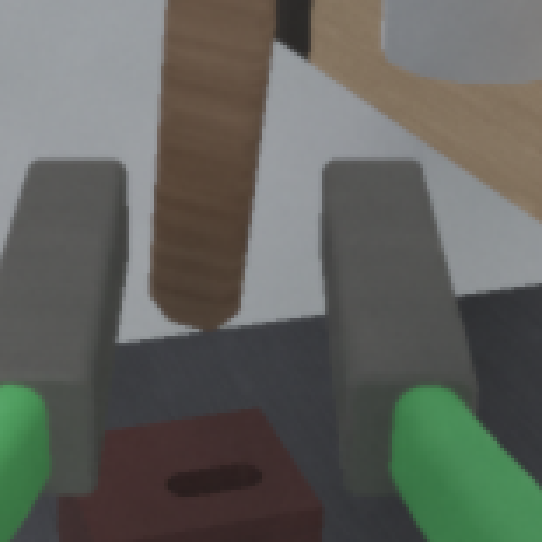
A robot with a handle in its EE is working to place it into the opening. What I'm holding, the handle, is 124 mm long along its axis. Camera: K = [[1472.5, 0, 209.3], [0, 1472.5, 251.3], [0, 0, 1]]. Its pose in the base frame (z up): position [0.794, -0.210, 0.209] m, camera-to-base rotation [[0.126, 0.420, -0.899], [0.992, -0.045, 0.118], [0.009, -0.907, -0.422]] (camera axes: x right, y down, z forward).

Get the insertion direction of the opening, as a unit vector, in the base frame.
[0.00, 0.00, -1.00]
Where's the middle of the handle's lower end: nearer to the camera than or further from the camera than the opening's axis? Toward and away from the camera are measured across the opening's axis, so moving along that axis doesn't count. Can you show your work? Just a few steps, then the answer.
Leading end at (192, 319), opening at (214, 479)
Gap along the axis ≈ 23.5 mm
Pushed straight in, it lands at (191, 468)
Its miss has a component of 11.1 px further from the camera
Scale that way ≈ 4.02 px/mm
Offset = 11.1 / 4.02 = 2.8 mm
Answer: Further
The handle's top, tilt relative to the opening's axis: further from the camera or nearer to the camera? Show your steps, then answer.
If it were straight, the handle would be seen about 62° from end-on
It's seen about 42° from end-on
Its top leans 62 - 42 = 20° nearer to the camera, so its leading end points further from the camera
Answer: Nearer
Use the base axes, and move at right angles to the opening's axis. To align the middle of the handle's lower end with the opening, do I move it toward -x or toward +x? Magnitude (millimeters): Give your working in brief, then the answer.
Move to the right ≈ 3.1 mm, along [0.13, 0.99, 0.00]
Move further from the camera ≈ -2.8 mm, along [-0.99, 0.13, 0.00]
x: 3.1 × 0.13 + -2.8 × -0.99 = 3.2 mm
Answer: +x, 3.2 mm
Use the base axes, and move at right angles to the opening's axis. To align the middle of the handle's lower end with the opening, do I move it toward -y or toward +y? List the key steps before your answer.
Move to the right ≈ 3.1 mm, along [0.13, 0.99, 0.00]
Move further from the camera ≈ -2.8 mm, along [-0.99, 0.13, 0.00]
y: 3.1 × 0.99 + -2.8 × 0.13 = 2.7 mm
Answer: +y
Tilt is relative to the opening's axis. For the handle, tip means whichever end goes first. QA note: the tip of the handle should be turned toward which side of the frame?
Right
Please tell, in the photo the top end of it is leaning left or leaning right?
right
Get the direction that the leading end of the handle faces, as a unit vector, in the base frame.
[-0.35, -0.02, -0.94]
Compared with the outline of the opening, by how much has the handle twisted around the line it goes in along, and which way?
Clockwise, 31°.
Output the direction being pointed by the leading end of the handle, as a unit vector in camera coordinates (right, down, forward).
[-0.07, 0.70, 0.71]
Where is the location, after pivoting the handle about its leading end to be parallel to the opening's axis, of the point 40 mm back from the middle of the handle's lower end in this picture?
(193, 27)
